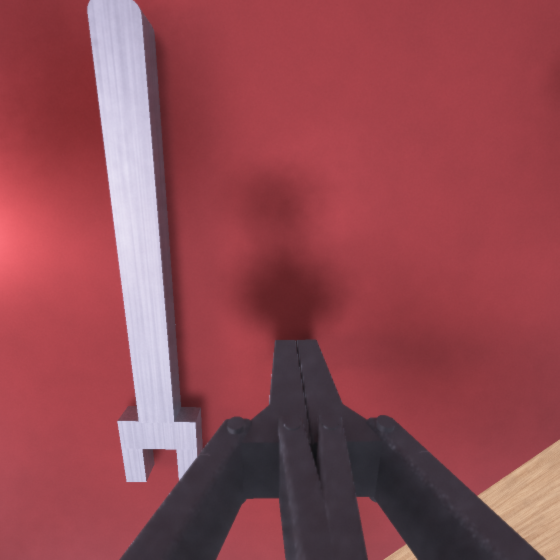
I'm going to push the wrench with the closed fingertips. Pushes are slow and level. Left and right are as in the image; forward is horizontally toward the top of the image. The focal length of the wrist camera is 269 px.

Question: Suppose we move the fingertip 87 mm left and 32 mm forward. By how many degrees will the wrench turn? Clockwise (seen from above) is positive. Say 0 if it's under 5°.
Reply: 0

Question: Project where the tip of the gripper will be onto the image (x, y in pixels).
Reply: [91, 295]

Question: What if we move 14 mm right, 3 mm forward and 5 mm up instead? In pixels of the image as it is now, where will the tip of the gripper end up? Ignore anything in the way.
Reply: [327, 359]

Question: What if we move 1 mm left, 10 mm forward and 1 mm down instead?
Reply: [293, 337]
